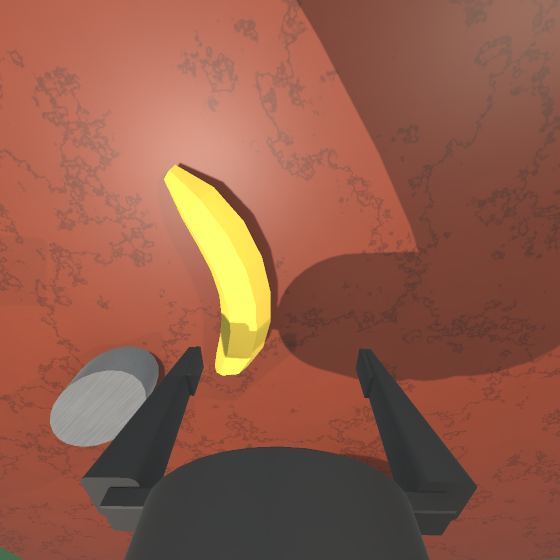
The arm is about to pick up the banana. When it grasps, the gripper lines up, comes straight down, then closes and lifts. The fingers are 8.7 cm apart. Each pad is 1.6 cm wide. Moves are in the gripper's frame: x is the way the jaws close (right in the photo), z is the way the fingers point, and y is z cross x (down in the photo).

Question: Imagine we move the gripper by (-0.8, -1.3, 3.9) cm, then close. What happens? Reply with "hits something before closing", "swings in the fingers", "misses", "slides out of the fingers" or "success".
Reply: success
